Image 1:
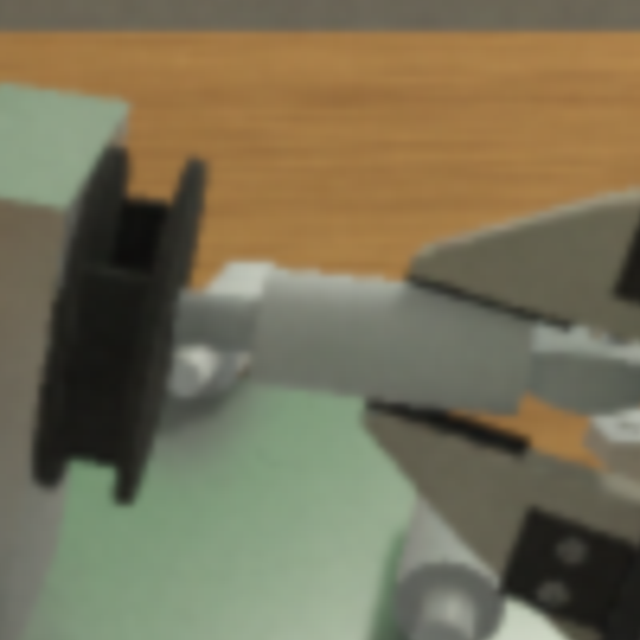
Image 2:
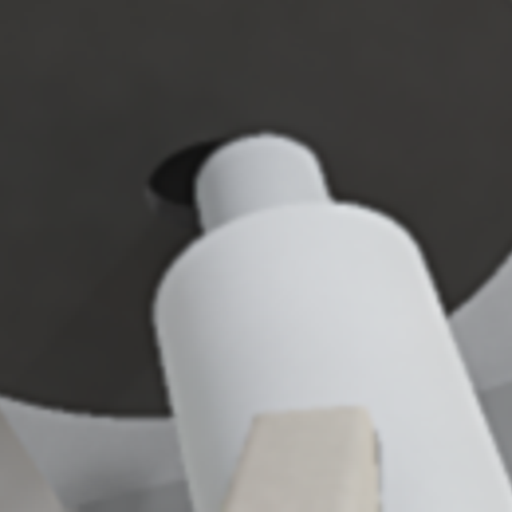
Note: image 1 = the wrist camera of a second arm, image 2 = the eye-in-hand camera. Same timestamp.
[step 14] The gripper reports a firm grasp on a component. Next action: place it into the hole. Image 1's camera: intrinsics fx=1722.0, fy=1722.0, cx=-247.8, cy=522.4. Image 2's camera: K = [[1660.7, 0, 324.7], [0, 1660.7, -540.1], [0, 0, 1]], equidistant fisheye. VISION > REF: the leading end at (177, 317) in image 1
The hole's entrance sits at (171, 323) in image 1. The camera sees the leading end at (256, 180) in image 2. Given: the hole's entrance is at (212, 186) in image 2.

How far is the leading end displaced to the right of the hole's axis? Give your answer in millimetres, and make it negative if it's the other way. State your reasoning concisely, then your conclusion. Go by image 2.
Leading end at (256, 180), hole at (212, 186)
Gap along the axis ≈ 0.5 mm
Pushed straight in, it lands at (255, 176)
Its miss has a component of 44.5 px to the right
Scale that way ≈ 12.82 px/mm
Offset = 44.5 / 12.82 = 3.5 mm
Final answer: 3.5

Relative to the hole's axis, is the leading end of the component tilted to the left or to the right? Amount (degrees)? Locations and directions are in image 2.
0°

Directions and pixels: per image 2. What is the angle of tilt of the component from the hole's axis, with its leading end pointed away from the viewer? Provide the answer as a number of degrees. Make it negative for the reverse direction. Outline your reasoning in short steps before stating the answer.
If it were straight, the component would be seen about 48° from end-on
It's seen about 44° from end-on
Its rear end leans 48 - 44 = 4° toward the viewer, so its leading end points away from the viewer
Final answer: 4
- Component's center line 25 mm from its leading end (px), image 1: (330, 335)
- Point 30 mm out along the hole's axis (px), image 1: (356, 357)
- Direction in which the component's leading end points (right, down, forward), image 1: [-0.94, -0.15, 0.31]
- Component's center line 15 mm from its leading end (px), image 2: (295, 315)
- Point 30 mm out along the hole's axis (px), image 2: (296, 498)
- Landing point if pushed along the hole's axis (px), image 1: (174, 317)
